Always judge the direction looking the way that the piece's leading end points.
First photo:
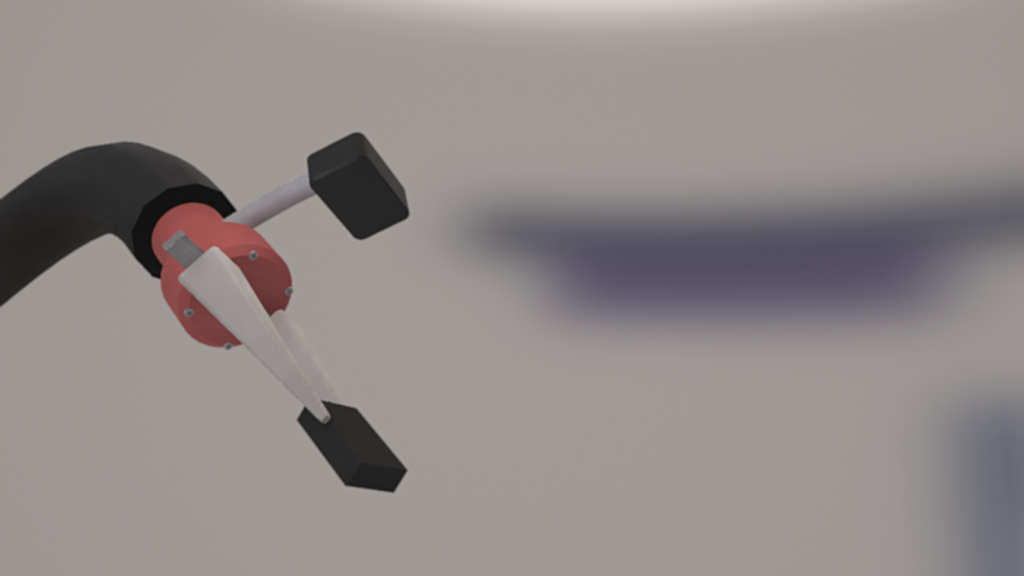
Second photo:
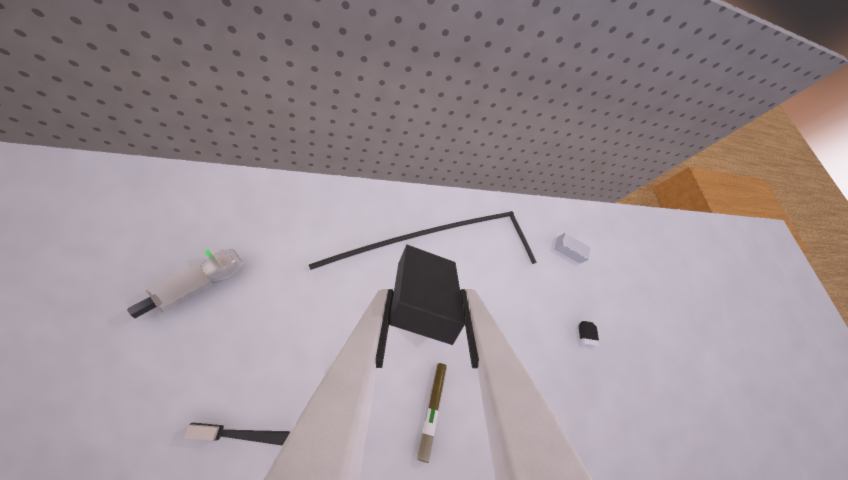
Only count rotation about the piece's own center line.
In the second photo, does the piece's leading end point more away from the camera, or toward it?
Away
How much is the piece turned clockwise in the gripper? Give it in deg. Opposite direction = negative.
23
